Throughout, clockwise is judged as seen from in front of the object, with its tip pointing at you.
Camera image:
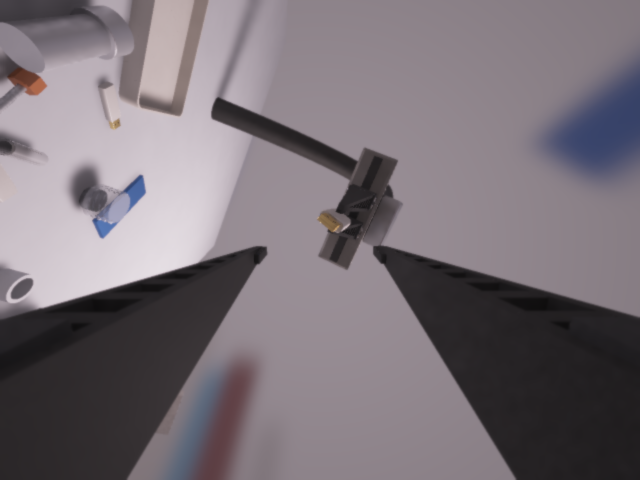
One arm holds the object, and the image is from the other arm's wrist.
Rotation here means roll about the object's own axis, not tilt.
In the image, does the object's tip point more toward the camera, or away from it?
Toward
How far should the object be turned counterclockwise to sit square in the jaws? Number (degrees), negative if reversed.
15
